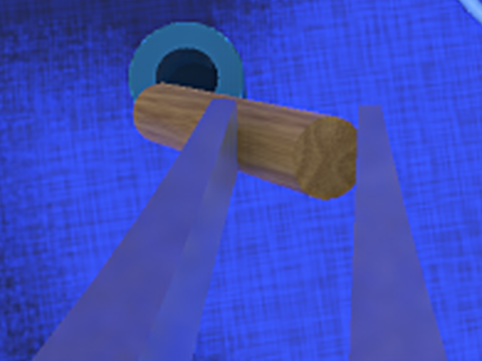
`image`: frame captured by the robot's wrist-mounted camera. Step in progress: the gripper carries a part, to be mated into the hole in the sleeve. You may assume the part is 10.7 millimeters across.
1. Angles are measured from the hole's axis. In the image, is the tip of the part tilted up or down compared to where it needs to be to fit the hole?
up
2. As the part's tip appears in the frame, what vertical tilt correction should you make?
Tip tilted down
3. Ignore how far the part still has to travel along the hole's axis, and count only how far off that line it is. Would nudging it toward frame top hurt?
No
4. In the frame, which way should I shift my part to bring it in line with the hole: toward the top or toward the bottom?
top
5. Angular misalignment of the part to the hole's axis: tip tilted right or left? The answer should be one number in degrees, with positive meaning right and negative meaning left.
-26.3
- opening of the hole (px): [186, 78]
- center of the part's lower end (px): [162, 113]
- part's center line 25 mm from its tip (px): [219, 128]
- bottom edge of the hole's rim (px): [186, 108]
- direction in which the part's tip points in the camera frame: [-0.57, -0.12, 0.82]
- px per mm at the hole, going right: 5.3
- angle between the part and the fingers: 38.0°
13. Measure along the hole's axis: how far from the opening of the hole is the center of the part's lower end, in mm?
Unclear from nearly end-on: about 0 to 19 mm. A side view would settle it.
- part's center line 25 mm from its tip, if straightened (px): [144, 97]
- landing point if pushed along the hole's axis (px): [169, 119]
